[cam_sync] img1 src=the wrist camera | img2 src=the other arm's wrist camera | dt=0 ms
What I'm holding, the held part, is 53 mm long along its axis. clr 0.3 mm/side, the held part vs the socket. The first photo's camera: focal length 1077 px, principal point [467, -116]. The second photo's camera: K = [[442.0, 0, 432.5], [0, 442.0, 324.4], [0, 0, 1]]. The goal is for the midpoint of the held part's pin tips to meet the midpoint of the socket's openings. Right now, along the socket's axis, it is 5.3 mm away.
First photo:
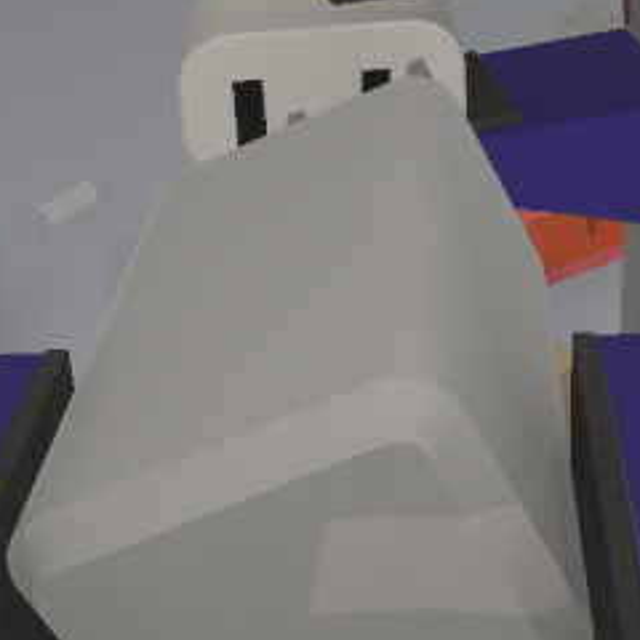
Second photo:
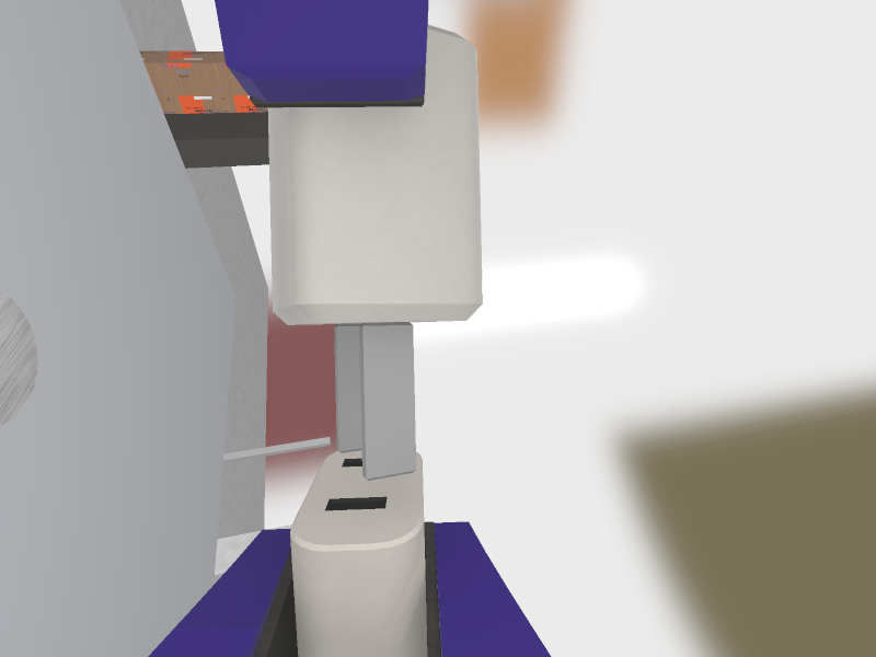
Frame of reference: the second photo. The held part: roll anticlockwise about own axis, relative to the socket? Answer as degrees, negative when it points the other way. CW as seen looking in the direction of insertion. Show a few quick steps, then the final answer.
Across its tip, its midline runs from [350, 465] to [395, 457]
Matched to the socket, that would run from [349, 462] to [397, 460]
So it's rolled about 24° anticlockwise
Final answer: 24

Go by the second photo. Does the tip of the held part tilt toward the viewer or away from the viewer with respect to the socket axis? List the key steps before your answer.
If it were straight, the held part would be seen about 66° from end-on
It's seen about 73° from end-on
Its rear end leans 73 - 66 = 7° away from the viewer, so its tip points toward the viewer
Final answer: toward

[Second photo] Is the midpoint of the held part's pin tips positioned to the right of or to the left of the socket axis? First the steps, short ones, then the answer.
Tip at [373, 461], socket at [362, 480]
Gap along the axis ≈ 5.3 mm
Pushed straight in, it lands at [374, 499]
Its miss has a component of 11.4 px to the right
Scale that way ≈ 7.24 px/mm
Offset = 11.4 / 7.24 = 1.6 mm
Final answer: right

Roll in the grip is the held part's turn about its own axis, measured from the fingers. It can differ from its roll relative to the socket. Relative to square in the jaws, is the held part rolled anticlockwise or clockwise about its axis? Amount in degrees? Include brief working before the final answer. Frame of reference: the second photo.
Across its tip, its midline runs from [350, 465] to [395, 457]
Square in the fingers, that would run from [349, 462] to [397, 460]
So it's rolled about 24° anticlockwise
Final answer: 24° anticlockwise

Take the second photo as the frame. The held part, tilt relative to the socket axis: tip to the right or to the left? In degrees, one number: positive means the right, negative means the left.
-1

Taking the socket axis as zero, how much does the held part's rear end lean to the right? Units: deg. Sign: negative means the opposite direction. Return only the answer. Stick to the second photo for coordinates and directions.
1

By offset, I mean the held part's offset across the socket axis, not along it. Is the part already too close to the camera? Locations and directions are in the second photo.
Yes

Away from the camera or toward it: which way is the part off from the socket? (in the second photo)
toward
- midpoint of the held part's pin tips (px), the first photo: [369, 110]
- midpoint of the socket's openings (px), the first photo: [314, 109]
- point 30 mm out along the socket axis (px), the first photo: [319, 309]
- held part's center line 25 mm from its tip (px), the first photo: [348, 280]
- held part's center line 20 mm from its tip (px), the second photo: [369, 310]
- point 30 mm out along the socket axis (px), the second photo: [353, 274]
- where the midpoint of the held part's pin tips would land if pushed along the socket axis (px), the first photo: [366, 84]

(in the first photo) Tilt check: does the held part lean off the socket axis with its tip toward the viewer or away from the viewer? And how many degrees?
0°
